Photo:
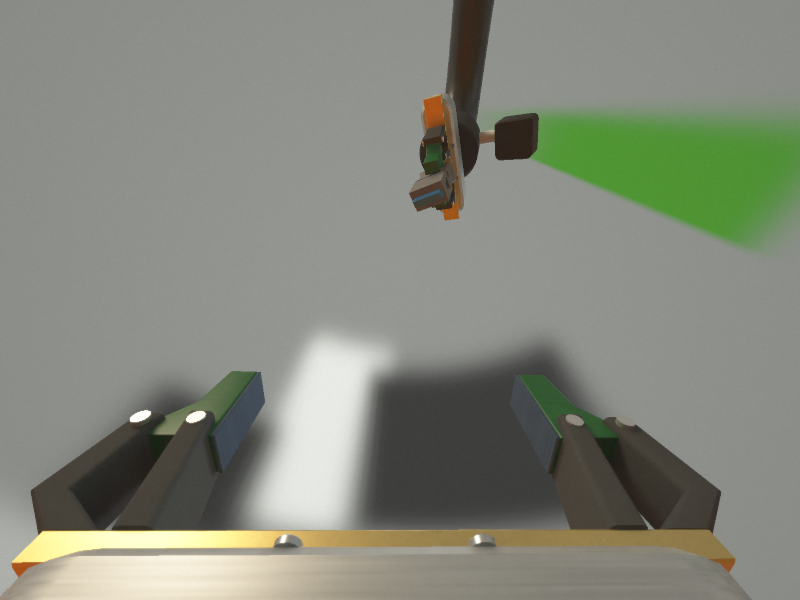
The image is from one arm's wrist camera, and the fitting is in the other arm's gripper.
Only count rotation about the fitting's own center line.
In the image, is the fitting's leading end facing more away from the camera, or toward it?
toward
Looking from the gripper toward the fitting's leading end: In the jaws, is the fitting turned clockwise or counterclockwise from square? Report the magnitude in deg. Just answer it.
clockwise, 12 deg
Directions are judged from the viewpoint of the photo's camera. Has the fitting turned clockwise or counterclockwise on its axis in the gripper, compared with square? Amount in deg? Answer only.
counterclockwise, 12 deg
